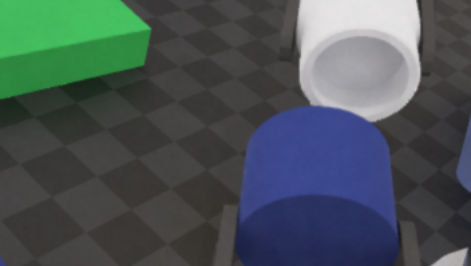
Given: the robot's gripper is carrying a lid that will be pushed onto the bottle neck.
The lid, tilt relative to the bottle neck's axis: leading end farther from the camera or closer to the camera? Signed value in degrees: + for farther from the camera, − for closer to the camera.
-3

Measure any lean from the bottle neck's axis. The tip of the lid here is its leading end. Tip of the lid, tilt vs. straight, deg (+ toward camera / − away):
3°
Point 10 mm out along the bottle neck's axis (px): [360, 100]
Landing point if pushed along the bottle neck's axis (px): [319, 105]
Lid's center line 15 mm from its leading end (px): [316, 203]
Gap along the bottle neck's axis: 23 mm
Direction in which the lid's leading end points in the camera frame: [0.08, -0.69, 0.72]
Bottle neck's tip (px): [359, 78]
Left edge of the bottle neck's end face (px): [301, 79]
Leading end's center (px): [317, 159]

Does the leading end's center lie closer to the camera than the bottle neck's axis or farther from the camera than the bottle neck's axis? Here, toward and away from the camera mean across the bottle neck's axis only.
Farther

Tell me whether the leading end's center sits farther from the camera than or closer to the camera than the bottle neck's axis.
Farther
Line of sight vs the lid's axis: 45°
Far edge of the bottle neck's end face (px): [358, 122]

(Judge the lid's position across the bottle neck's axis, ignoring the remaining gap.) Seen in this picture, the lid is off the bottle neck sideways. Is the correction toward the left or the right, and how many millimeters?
Toward the right, 11 mm

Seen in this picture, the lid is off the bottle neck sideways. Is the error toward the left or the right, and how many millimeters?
Toward the left, 11 mm
